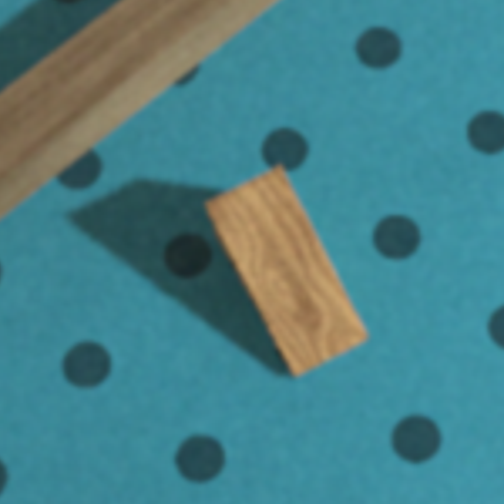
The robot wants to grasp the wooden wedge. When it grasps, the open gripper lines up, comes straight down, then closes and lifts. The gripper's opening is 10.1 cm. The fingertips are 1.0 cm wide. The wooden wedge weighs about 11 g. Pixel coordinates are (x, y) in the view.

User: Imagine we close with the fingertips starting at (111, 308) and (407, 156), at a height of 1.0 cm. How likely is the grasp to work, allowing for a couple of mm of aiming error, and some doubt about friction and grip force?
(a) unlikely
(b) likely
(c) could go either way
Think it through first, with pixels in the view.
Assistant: Way in: clear.
The fingers overlap it by 1.2 cm from their tips.
Width at the pads: 2.4 cm
Once gripped, the pads press on it head-on.
Weight: about 11 g
Center of mass: (278, 258), 0.9 cm horizontally from the middle of where it's gripped
The pads can hold that.
Answer: b
